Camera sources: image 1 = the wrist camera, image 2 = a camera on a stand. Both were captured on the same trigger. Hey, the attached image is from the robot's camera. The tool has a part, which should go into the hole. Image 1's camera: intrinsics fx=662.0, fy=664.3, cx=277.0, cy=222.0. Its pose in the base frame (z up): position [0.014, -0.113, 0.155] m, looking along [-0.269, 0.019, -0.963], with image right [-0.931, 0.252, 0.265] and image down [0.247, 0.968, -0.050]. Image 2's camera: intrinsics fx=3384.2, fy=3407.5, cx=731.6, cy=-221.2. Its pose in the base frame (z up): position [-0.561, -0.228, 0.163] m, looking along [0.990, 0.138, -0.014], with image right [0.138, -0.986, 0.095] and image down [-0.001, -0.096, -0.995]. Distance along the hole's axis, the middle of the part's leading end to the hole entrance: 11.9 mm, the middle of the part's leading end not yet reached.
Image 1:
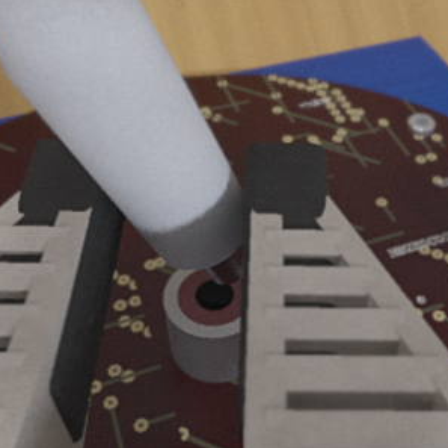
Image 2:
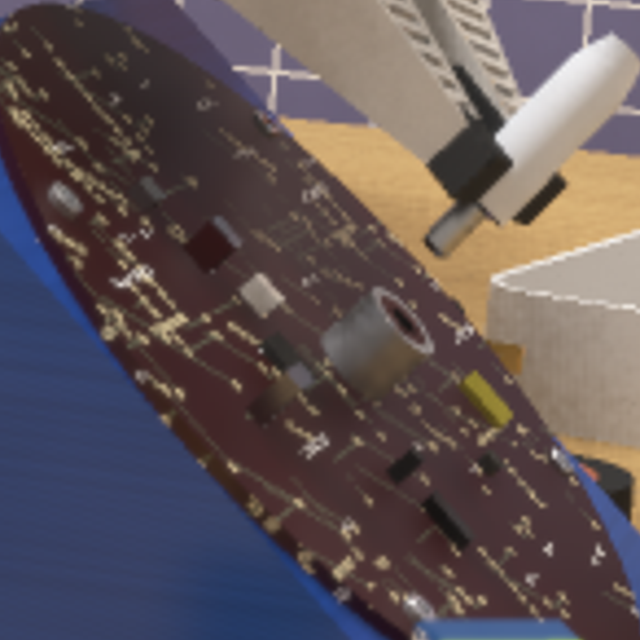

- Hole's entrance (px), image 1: (214, 294)
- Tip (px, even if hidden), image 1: (231, 267)
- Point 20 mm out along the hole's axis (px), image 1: (207, 196)
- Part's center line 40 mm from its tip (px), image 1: (72, 33)
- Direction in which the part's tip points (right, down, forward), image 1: [0.25, 0.51, 0.82]
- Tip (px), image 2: (431, 250)
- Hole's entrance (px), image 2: (403, 320)
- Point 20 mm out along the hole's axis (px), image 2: (488, 241)
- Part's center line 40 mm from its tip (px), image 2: (595, 81)
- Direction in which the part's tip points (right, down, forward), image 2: [-0.68, 0.69, -0.24]
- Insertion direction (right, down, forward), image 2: [-0.73, 0.68, 0.10]
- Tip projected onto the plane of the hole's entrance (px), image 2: (381, 297)
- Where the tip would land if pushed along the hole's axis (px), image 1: (233, 321)

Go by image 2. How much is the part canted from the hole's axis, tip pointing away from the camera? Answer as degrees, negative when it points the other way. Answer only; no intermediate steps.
-20

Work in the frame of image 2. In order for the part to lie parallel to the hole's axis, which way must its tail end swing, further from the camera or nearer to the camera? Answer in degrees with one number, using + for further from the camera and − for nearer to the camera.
-20

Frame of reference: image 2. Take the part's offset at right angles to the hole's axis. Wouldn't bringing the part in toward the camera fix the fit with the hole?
No

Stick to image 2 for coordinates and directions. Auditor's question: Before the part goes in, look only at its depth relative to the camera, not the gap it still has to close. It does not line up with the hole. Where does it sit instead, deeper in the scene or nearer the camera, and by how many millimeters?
Nearer the camera, 1 mm

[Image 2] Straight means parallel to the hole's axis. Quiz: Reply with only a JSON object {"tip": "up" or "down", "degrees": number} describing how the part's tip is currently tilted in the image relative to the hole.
{"tip": "down", "degrees": 3}

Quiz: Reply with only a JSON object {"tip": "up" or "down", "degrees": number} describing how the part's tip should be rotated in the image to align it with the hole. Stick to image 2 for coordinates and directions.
{"tip": "up", "degrees": 3}

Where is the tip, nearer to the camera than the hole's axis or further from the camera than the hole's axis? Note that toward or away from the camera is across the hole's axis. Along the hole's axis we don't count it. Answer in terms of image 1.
Nearer
